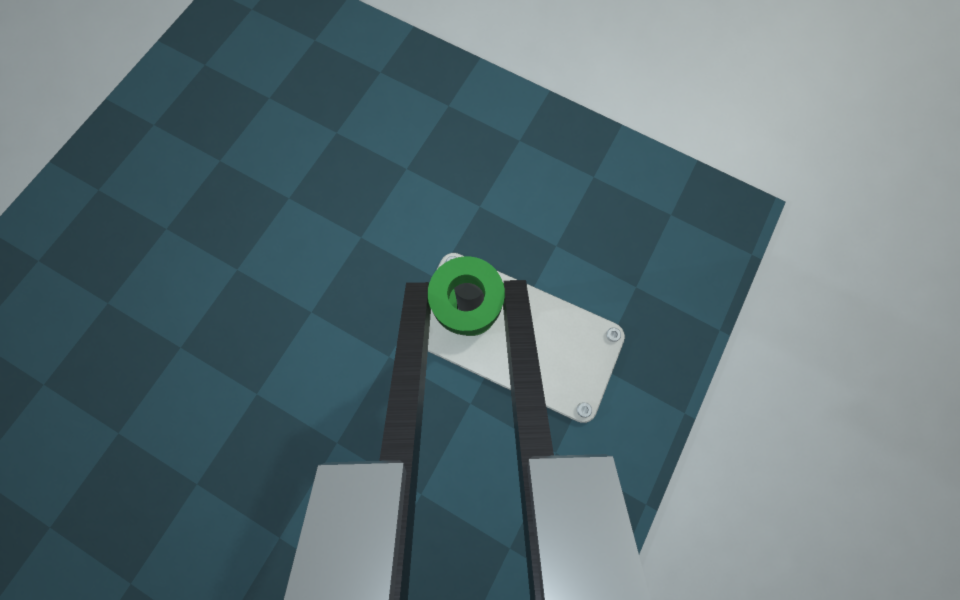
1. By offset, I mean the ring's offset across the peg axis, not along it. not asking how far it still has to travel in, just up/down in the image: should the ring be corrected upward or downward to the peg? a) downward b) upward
b
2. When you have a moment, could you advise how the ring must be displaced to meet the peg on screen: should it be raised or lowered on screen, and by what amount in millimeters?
Raised, 7 mm
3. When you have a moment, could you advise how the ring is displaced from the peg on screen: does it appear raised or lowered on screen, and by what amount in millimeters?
Lowered, 7 mm
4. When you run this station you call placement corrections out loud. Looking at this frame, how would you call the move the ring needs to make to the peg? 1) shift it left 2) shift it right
2
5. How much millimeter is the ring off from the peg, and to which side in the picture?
1 mm to the left
